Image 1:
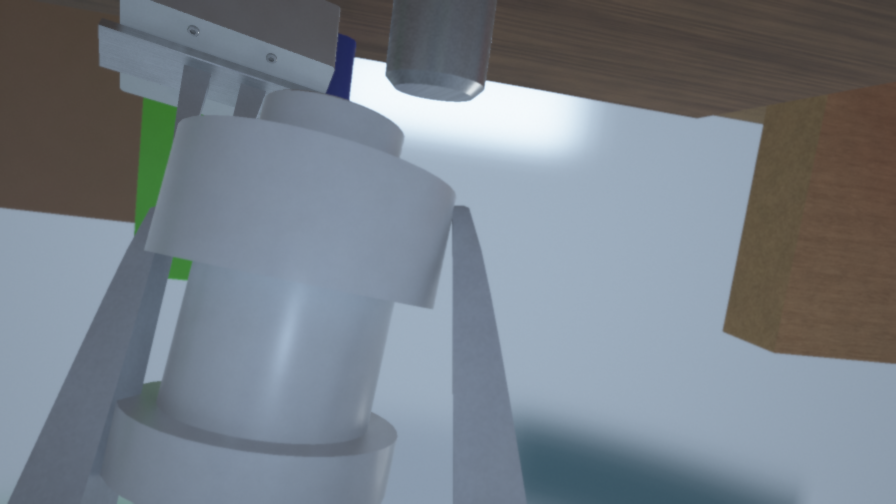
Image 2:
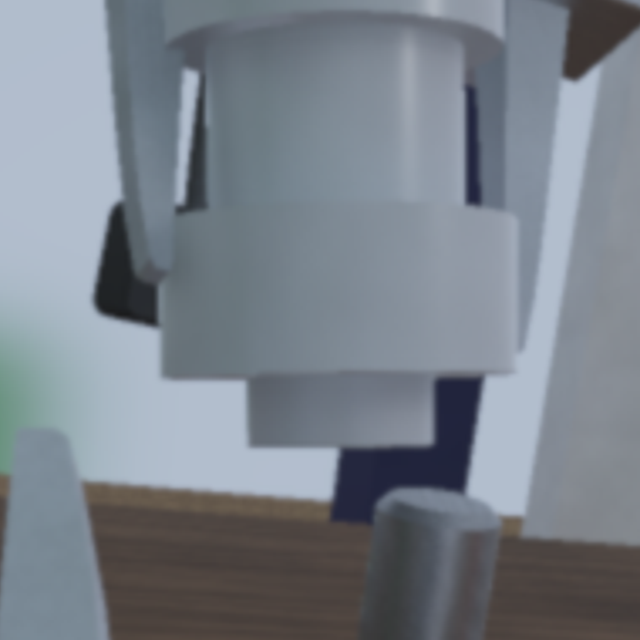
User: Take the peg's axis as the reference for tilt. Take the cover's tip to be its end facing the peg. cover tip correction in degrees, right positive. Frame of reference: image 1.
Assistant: -6
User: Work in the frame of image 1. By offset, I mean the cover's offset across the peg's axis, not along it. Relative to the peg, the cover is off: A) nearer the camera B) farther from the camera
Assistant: B
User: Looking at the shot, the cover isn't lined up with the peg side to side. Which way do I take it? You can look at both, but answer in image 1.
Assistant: Right
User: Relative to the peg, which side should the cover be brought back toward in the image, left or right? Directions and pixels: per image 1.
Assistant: Right
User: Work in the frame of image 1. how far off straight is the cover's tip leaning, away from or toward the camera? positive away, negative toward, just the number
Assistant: +12°
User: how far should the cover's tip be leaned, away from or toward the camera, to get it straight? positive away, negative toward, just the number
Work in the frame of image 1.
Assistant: -12°
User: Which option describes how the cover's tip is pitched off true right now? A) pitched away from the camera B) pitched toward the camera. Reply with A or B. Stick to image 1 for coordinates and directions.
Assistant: A
